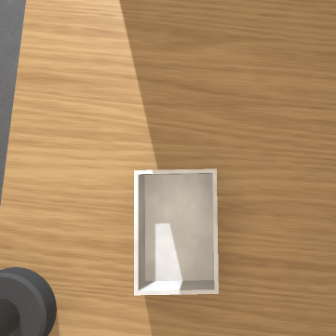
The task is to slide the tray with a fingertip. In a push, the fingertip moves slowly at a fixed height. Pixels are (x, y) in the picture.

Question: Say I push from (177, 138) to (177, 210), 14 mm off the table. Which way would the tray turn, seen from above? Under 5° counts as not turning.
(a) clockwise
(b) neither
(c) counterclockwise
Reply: b
